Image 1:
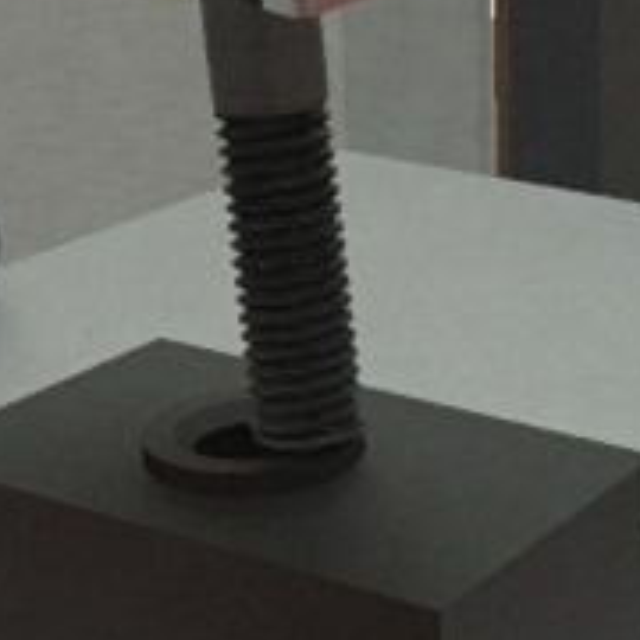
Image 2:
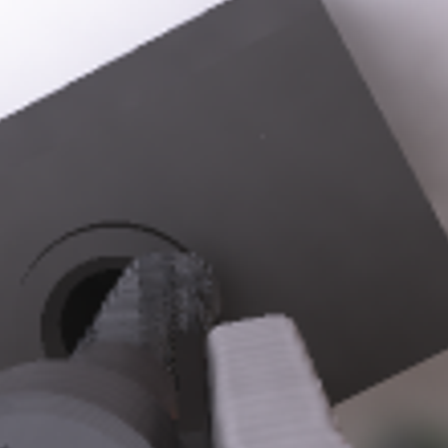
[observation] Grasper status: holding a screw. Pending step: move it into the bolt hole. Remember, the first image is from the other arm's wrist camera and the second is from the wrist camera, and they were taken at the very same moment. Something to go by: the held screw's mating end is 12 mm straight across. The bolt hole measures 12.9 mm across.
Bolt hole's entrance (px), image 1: (254, 427)
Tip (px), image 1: (310, 433)
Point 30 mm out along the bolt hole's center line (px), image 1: (238, 155)
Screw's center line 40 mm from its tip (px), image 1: (266, 53)
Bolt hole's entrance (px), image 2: (115, 329)
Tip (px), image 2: (170, 299)
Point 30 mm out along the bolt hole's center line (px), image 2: (98, 413)
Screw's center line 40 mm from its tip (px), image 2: (106, 419)
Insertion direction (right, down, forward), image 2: [0.07, -0.09, 0.99]
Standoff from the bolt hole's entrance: 0.8 mm
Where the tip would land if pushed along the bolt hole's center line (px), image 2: (170, 297)
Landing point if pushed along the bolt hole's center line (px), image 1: (310, 440)

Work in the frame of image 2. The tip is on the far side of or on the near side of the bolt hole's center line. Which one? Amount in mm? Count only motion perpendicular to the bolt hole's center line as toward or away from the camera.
Near side, 4.6 mm

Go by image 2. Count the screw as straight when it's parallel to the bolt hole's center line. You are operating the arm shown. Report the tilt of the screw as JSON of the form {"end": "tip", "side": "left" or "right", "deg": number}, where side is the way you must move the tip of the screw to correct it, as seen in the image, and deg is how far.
{"end": "tip", "side": "left", "deg": 7}

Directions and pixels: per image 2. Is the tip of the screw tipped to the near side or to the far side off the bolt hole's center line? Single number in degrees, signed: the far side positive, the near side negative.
-2

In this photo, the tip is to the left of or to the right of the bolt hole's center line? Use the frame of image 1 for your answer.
Right

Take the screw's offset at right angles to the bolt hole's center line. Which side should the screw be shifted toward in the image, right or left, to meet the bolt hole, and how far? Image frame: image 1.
Left, 5.8 mm
